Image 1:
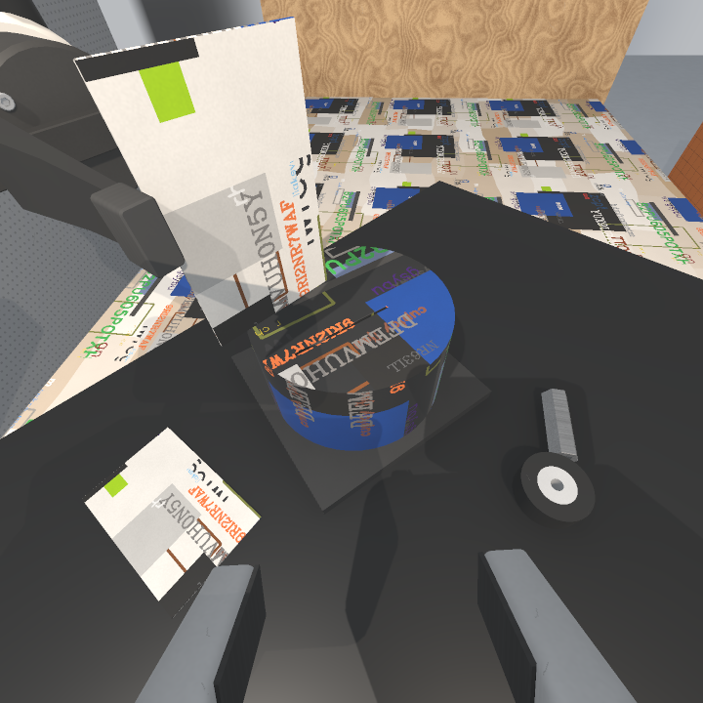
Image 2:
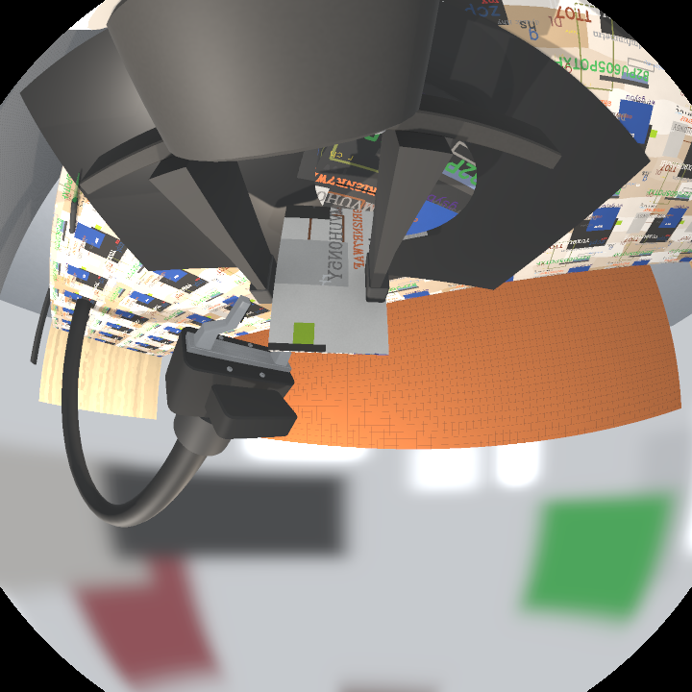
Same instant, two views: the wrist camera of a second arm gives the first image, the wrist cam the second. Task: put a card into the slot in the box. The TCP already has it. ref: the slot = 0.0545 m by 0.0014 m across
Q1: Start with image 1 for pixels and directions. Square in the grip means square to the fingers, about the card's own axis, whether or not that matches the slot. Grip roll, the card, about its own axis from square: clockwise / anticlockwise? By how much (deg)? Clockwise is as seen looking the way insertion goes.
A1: 8 degrees clockwise
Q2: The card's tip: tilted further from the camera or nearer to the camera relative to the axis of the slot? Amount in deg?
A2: 0 degrees
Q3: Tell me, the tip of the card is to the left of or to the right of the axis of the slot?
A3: left
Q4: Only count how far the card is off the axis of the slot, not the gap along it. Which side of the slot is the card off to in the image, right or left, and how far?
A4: Left, 27.3 mm
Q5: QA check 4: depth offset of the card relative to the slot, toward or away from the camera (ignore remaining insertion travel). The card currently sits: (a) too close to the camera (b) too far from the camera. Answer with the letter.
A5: a
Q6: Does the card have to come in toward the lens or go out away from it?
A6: out
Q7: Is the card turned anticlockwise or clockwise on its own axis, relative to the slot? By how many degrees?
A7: 10 degrees anticlockwise
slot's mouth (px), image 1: [343, 329]
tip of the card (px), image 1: [278, 310]
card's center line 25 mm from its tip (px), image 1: [263, 260]
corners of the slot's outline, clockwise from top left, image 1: [295, 352], [384, 306], [386, 308], [297, 354]
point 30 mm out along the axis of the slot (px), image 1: [338, 281]
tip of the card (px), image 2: [333, 207]
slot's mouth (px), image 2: [373, 193]
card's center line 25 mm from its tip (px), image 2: [332, 240]
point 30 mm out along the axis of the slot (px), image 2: [376, 224]
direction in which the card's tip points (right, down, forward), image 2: [0.00, -0.97, 0.26]
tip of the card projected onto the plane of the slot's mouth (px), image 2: [334, 179]
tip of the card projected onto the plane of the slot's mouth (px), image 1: [290, 351]
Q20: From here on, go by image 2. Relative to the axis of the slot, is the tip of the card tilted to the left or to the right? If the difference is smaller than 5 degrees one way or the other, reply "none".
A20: none
